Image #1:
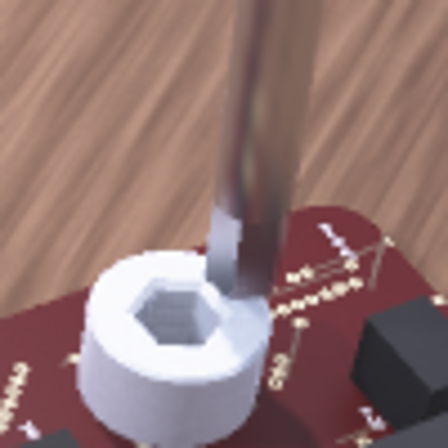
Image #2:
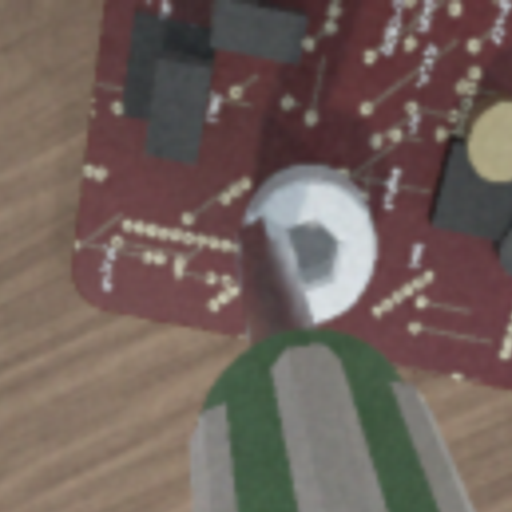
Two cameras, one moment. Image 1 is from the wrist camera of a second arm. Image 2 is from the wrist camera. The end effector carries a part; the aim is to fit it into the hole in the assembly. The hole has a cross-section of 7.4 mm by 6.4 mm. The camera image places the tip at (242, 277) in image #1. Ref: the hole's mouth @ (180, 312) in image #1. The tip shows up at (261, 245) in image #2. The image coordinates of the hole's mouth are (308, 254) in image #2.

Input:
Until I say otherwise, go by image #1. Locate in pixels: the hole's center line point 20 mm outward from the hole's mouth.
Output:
(213, 141)
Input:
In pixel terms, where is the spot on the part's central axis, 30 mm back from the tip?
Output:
(279, 11)
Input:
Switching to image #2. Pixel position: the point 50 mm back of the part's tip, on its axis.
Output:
(295, 399)
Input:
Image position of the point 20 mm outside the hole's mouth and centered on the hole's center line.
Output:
(313, 301)
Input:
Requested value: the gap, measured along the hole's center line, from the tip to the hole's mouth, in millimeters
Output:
2.1 mm
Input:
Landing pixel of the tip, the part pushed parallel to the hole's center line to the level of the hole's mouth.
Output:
(261, 241)
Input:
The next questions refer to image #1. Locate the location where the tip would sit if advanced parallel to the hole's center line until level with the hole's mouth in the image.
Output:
(238, 294)
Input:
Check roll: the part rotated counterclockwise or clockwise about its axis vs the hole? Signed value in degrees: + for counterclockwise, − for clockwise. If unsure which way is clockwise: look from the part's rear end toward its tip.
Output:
+10
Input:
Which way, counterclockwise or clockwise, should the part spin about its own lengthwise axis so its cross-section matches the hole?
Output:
Clockwise
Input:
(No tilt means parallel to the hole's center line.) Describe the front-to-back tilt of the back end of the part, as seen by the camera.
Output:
Leaning toward the camera
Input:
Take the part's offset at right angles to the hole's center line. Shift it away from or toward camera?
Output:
Toward
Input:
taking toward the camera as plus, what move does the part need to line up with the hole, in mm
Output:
+3.3 mm
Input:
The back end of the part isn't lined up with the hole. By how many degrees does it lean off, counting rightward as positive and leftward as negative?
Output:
-3°
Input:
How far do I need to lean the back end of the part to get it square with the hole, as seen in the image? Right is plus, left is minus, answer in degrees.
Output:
3°
